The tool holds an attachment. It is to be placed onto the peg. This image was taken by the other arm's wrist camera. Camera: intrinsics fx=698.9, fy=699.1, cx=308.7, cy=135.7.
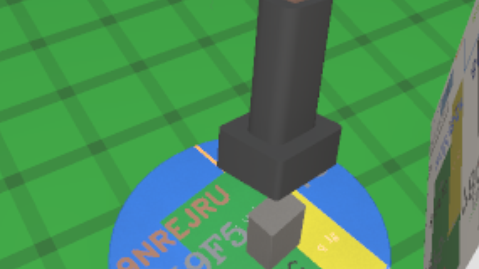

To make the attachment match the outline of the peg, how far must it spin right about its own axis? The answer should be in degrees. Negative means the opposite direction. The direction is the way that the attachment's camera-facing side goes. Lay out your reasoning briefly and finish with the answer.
Across its bottom, its midline runs from [248, 148] to [308, 182]
Matched to the peg, that would run from [248, 148] to [308, 183]
So it's rolled about 2° right
Answer: -2

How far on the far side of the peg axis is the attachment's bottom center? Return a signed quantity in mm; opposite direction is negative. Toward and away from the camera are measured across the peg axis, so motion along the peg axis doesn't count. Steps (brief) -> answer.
Bottom at [277, 165], peg at [277, 210]
Gap along the axis ≈ 23.0 mm
Pushed straight on, it lands at [272, 214]
Its miss has a component of 4.3 px closer to the camera
Scale that way ≈ 3.1 px/mm
Offset = 4.3 / 3.1 = 1.4 mm
Answer: -1.4

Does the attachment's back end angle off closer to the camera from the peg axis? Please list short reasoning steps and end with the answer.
Bottom at [277, 165]
30 mm back along its center line: [290, 55]
If it were straight, that would be at [285, 83]
The difference has a component of 33.9 px farther from the camera
At about 3.28 px/mm, that's 33.9 / 3.28 = 10.3 mm
Its back end leans asin(10.3 / 30) = 20° that way, so its bottom points closer to the camera
Answer: No

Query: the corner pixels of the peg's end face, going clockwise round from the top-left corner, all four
[246, 214], [281, 185], [306, 206], [272, 236]

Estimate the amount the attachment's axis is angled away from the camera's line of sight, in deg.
56°

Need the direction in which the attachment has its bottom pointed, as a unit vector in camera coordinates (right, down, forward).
[-0.12, 0.85, 0.52]

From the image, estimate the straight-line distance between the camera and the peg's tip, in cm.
19.4 cm

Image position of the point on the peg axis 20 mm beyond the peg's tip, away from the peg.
[281, 168]

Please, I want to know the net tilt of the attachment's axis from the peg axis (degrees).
20°
